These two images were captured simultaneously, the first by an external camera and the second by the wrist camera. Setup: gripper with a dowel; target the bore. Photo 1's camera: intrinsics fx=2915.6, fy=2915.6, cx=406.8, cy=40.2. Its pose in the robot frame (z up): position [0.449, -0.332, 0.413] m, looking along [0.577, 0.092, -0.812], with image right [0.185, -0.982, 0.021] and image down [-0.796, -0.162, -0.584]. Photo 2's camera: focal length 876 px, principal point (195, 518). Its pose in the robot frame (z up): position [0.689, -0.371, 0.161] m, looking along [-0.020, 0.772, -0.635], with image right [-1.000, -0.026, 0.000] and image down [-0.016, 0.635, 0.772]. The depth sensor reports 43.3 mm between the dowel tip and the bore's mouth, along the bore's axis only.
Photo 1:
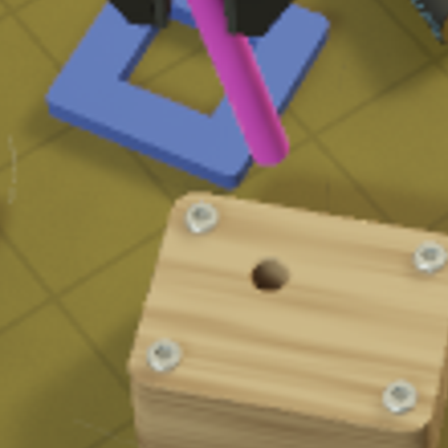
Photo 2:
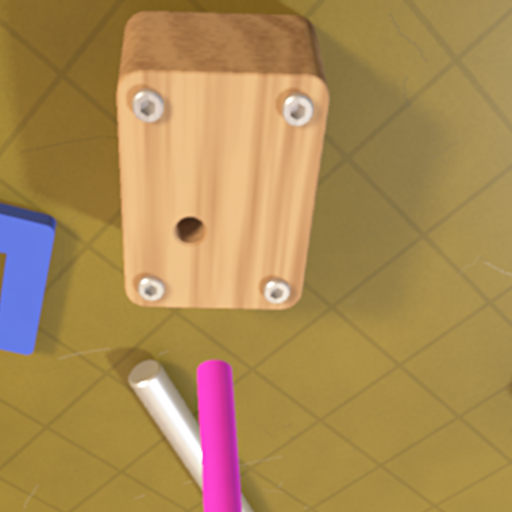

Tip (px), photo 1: (270, 149)
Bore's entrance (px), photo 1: (269, 274)
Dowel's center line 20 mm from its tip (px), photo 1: (239, 74)
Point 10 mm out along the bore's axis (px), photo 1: (268, 241)
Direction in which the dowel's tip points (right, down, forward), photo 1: [0.18, 0.57, 0.80]
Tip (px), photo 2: (214, 370)
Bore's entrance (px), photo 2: (189, 231)
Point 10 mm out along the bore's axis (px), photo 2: (189, 261)
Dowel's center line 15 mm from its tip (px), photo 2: (219, 447)
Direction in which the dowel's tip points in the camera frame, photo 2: [-0.04, -0.88, 0.47]
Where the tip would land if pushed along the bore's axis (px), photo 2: (211, 223)
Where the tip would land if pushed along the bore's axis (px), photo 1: (274, 298)
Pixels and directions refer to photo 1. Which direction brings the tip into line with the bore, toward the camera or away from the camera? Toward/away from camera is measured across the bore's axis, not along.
Away
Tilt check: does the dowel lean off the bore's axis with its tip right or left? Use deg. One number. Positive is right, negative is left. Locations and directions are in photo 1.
+12
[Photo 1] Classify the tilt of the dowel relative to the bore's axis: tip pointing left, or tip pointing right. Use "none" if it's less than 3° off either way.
Right
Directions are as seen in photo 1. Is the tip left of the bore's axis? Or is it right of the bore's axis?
Right
